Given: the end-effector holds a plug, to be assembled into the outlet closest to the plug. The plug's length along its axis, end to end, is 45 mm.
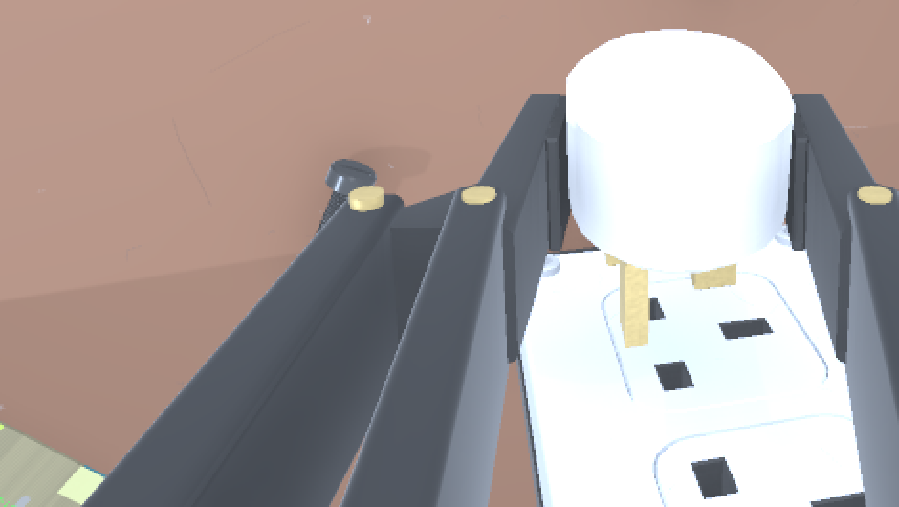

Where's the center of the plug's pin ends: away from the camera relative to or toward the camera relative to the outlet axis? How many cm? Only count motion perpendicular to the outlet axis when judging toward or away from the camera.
0.10 cm toward

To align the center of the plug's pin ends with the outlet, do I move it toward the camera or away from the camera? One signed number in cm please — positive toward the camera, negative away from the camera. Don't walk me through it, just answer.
-0.10

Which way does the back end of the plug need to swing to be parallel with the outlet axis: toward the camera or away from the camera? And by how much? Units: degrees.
10° away

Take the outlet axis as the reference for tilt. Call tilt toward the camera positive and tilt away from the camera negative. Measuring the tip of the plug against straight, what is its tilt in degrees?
-10°

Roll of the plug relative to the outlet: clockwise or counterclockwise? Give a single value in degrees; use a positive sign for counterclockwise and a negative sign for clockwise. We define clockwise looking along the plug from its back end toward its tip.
-2
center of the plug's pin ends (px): [674, 287]
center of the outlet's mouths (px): [708, 333]
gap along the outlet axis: 1.03 cm
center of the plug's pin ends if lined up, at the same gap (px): [708, 284]
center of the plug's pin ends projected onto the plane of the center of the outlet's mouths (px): [674, 336]
